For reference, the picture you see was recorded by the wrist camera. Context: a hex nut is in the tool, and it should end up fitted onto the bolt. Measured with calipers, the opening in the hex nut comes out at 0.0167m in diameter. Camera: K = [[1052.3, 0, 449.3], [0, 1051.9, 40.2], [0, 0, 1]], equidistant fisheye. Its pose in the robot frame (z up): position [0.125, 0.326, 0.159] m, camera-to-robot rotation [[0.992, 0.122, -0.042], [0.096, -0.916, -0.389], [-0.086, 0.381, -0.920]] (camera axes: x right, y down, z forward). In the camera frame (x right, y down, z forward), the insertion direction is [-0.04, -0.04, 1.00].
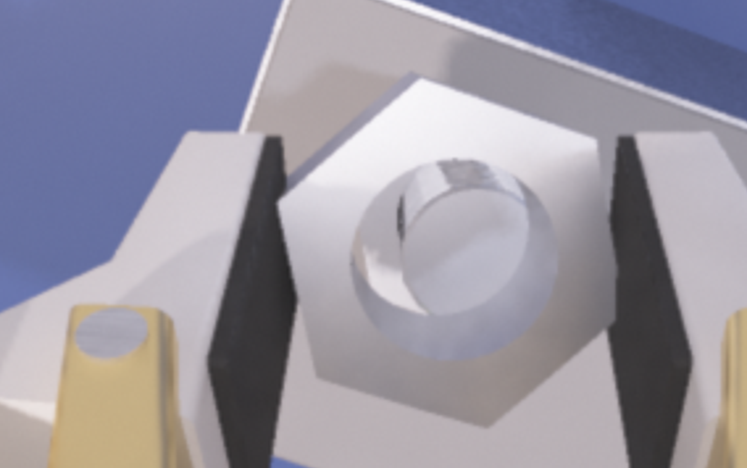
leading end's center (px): (439, 228)
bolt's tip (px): (476, 259)
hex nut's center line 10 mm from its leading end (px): (450, 251)
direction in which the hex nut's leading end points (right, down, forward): [-0.10, -0.02, 0.99]
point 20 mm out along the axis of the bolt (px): (492, 318)
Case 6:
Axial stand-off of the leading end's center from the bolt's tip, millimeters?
Can't tell exactly from nearly end-on: about 4 to 15 mm. A look from the side would help.
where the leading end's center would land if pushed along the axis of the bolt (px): (436, 208)
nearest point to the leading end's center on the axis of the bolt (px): (482, 282)
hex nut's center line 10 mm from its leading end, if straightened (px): (442, 254)
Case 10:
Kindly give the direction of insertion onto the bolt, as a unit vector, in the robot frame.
[-0.08, -0.35, -0.93]
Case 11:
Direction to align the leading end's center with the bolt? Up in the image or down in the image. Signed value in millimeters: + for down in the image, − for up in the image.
5.3
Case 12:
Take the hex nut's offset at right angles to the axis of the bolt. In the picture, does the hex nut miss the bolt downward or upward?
It misses upward in the picture.
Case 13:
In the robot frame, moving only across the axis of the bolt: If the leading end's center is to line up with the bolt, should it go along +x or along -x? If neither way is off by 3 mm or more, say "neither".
+x
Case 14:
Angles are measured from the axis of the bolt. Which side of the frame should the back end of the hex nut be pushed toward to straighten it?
Left
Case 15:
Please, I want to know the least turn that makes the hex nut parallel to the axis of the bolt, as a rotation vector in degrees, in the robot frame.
[2, -3, 1]
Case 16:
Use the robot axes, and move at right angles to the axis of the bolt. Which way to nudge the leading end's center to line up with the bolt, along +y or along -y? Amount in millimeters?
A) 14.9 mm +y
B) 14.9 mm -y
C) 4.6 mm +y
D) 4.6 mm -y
D
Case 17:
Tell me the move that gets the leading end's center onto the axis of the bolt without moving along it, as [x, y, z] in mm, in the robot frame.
[4.7, -4.6, 1.3]
